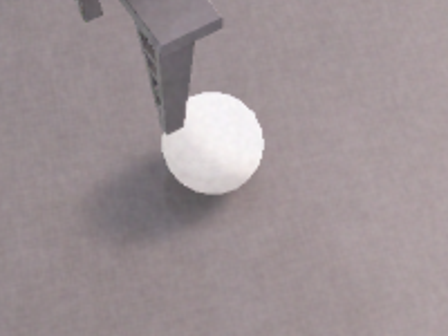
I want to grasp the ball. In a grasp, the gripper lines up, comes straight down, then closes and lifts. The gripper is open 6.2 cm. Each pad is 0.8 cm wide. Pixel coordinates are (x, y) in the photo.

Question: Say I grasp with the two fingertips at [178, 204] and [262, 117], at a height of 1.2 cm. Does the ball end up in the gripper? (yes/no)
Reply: yes
